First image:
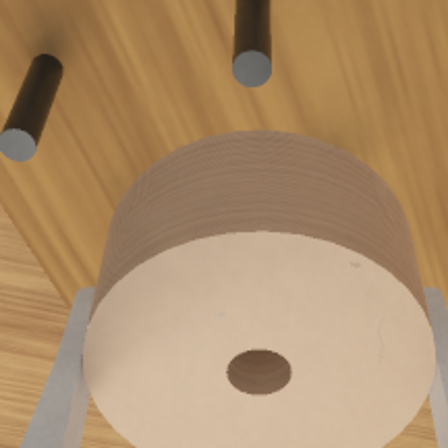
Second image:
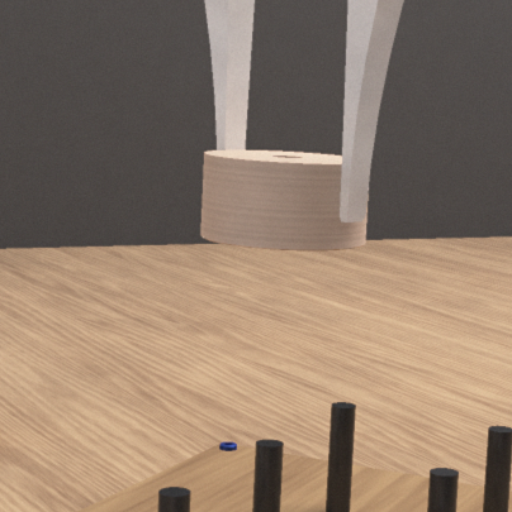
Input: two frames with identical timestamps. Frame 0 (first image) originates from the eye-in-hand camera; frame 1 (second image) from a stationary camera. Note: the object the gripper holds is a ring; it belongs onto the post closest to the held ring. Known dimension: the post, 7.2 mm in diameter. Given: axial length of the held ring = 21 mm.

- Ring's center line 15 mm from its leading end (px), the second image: [286, 181]
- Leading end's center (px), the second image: [283, 239]
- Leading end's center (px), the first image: [259, 262]
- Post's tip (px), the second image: [269, 443]
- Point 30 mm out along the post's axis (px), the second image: [275, 328]
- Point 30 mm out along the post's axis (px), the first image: [250, 158]
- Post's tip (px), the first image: [252, 69]
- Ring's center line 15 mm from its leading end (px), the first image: [259, 337]
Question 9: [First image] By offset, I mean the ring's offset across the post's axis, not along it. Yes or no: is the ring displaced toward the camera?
No
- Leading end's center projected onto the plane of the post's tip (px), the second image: [273, 440]
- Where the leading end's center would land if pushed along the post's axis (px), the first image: [259, 82]
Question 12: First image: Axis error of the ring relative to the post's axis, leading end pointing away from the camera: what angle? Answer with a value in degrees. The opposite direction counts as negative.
0
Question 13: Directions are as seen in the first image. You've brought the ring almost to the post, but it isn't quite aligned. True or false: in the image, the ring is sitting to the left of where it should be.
False
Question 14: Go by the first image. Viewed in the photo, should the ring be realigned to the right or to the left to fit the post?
Left
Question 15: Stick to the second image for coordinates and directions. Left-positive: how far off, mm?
-1 mm
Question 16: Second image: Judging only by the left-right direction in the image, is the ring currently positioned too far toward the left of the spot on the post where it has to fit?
No
